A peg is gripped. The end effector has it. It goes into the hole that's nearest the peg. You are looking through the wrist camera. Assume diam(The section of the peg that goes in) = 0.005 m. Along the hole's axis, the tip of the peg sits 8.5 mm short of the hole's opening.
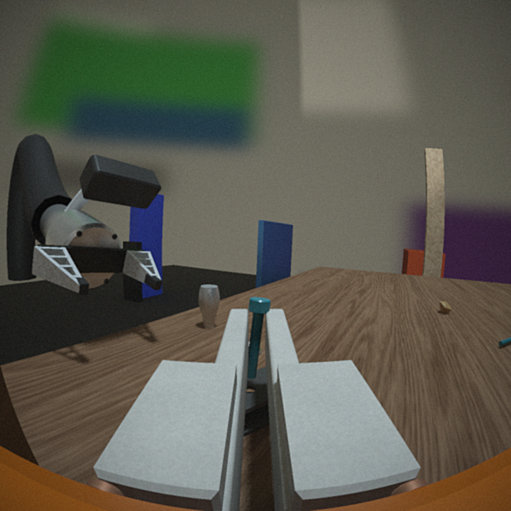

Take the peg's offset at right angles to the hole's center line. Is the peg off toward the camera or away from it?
toward
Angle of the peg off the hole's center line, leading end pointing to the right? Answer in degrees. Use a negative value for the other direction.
-4
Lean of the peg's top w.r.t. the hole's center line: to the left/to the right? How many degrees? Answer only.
Right, 4 degrees
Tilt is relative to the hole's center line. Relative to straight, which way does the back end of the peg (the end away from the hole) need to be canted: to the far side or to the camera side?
Camera side
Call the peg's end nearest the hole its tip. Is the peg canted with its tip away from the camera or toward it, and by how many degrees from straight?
Tip toward the camera, 4°
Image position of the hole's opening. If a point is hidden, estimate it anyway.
(249, 388)
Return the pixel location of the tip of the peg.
(250, 376)
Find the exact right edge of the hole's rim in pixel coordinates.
(256, 388)
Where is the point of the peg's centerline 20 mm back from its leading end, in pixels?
(255, 337)
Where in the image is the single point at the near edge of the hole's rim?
(249, 391)
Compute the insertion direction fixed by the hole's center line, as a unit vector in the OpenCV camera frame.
[-0.04, 0.99, 0.10]
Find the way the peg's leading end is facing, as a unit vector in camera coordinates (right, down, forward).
[-0.12, 0.99, 0.03]
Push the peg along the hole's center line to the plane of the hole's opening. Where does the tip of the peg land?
(250, 391)
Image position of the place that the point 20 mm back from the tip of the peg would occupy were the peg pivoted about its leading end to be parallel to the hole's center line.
(252, 338)
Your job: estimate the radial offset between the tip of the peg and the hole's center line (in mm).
2 mm
